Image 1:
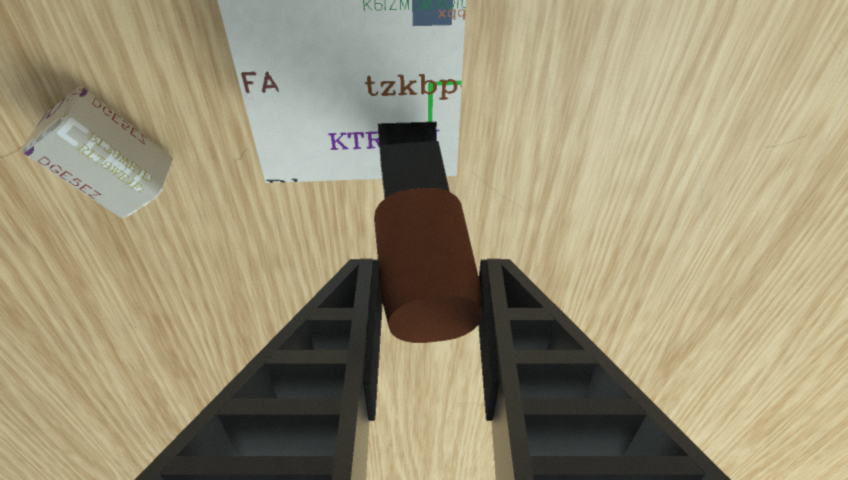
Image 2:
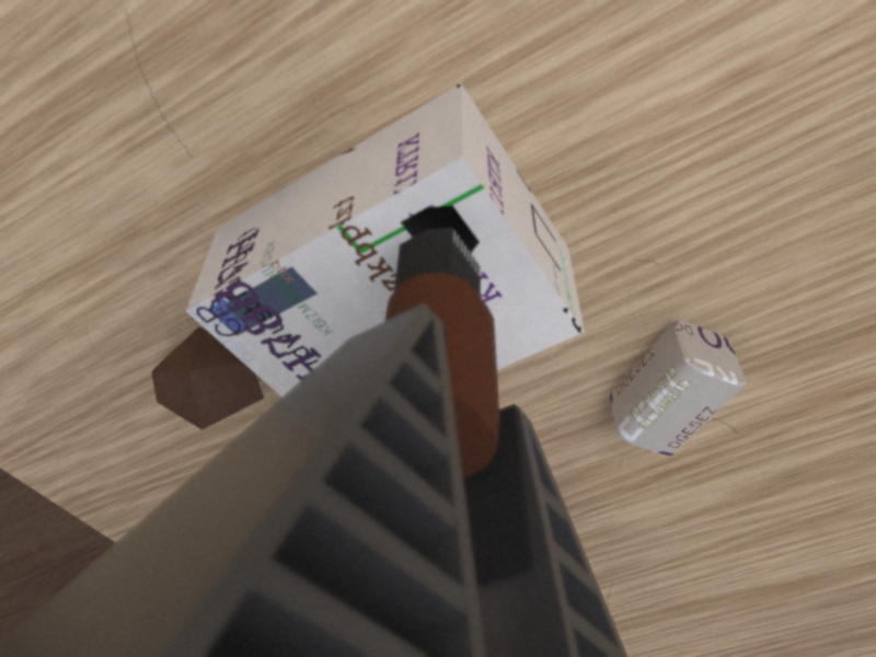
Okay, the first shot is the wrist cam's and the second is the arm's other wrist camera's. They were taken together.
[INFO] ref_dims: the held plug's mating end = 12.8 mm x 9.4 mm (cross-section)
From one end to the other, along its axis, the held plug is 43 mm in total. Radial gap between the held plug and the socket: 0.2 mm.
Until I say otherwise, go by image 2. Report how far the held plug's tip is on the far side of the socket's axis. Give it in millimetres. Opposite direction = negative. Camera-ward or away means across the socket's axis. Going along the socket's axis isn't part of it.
-0.1
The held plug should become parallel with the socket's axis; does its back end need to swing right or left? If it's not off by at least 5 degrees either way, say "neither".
neither
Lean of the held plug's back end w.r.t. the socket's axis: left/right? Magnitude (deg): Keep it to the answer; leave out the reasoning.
left, 0.7 degrees
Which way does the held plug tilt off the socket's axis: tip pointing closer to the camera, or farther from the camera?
farther
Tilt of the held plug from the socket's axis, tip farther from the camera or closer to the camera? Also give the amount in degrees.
farther, 4.0 degrees
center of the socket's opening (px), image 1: (407, 140)
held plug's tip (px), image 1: (409, 159)
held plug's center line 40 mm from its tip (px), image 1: (433, 308)
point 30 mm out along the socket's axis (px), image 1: (413, 235)
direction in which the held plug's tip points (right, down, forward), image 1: [-0.12, -0.74, 0.66]
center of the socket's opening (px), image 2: (443, 236)
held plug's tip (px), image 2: (443, 258)
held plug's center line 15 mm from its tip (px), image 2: (441, 310)
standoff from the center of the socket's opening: 6.8 mm
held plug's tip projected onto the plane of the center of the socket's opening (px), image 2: (443, 235)
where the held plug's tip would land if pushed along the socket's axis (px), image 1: (408, 140)
